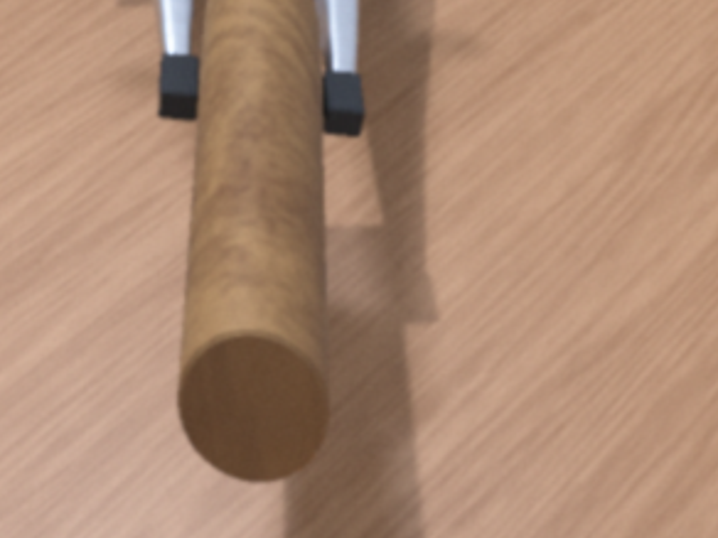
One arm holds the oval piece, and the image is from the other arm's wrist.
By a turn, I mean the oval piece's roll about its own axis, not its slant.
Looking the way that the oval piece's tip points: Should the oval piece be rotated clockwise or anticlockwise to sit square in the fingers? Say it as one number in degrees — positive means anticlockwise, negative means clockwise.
11
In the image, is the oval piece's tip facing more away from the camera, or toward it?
toward
